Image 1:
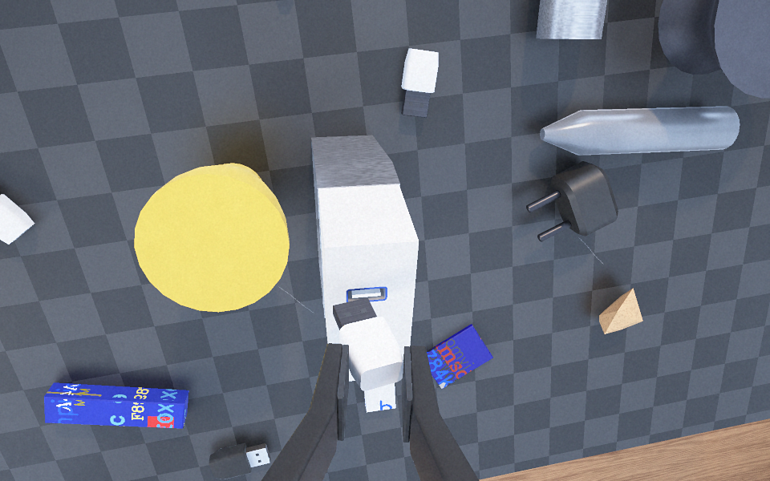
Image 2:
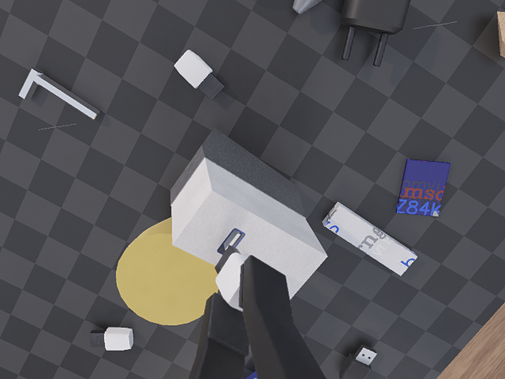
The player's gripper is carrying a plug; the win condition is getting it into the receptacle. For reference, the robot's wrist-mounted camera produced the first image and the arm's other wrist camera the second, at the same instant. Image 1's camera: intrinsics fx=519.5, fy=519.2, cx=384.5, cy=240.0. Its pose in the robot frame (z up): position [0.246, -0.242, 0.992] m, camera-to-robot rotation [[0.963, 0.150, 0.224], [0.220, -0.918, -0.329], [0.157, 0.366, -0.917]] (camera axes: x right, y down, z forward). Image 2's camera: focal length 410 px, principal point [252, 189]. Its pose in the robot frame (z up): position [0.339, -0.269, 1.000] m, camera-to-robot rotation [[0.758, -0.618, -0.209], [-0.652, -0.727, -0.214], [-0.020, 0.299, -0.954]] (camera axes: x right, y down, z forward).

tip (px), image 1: [350, 305]
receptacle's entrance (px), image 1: [366, 295]
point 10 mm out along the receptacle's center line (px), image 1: [370, 316]
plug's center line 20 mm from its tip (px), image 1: [370, 350]
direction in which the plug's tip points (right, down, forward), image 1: [-0.35, -0.57, 0.74]
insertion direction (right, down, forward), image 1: [-0.15, -0.59, 0.80]
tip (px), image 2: [225, 258]
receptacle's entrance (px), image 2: [231, 242]
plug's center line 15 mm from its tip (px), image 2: [235, 274]
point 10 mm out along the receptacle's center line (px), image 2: [234, 256]
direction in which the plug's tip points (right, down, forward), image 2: [-0.31, -0.27, 0.91]
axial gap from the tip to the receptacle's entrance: 3.7 mm
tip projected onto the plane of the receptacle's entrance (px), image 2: [224, 253]
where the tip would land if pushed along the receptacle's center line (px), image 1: [349, 298]
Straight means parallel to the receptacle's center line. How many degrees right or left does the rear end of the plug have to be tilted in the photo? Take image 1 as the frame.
12° left.
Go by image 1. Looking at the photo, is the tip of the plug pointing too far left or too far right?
It's pointing too far left.
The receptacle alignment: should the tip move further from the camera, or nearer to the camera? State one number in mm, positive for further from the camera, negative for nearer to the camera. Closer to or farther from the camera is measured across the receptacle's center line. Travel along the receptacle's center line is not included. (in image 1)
-0.1
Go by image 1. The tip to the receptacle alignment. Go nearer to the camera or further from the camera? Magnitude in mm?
0.1 mm nearer
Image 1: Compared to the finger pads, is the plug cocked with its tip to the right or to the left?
left
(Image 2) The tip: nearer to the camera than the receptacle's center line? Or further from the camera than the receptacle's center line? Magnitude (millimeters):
4.7 mm further
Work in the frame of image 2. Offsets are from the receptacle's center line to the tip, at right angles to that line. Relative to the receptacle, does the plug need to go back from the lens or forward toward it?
Forward toward the lens, 4.7 mm.
